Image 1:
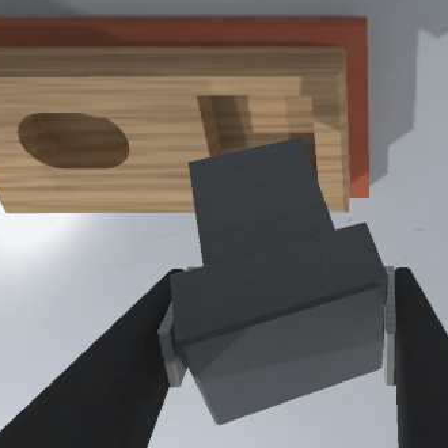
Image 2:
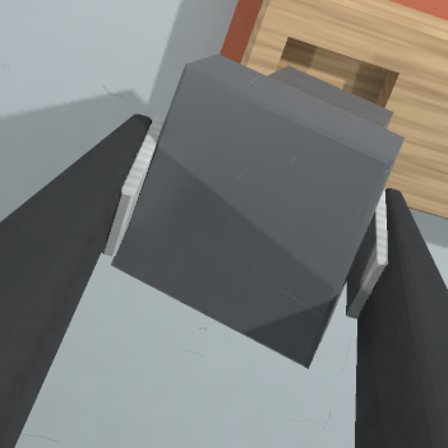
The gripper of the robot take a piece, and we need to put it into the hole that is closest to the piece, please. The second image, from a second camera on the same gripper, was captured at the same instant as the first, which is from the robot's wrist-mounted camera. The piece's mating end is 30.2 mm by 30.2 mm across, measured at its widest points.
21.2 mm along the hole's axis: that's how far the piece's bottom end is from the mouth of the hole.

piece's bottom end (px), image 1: x=253, y=186
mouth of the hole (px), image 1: x=260, y=141
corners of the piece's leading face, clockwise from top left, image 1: x=188, y=162, x=301, y=136, x=308, y=206, x=209, y=231
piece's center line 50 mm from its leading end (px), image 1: x=293, y=347
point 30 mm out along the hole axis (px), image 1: x=242, y=208
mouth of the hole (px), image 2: x=324, y=106
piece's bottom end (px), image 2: x=319, y=141
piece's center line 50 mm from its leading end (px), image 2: x=250, y=210
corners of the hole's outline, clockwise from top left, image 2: x=288, y=36, x=399, y=73, x=358, y=171, x=250, y=139
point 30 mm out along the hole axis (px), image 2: x=326, y=160
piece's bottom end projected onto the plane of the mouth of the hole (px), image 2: x=319, y=105
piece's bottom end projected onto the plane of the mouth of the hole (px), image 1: x=265, y=141
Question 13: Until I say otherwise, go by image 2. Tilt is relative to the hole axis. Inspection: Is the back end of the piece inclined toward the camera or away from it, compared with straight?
The back end is inclined 14° toward the camera.
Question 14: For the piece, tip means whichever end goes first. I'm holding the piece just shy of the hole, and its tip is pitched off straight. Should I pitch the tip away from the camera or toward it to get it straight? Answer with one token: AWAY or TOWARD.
TOWARD
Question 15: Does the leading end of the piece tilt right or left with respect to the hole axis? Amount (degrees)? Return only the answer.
right, 15 degrees
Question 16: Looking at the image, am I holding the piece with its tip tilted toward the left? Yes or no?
No
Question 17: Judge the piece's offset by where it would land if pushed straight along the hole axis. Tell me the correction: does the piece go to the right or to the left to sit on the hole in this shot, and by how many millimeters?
To the right, 1.5 millimeters
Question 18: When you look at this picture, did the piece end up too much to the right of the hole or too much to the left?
left
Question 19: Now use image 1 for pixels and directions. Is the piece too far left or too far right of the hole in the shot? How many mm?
Right, 1.5 mm
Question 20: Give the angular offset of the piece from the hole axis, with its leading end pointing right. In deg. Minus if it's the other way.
-21
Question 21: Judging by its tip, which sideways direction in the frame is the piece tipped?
Left
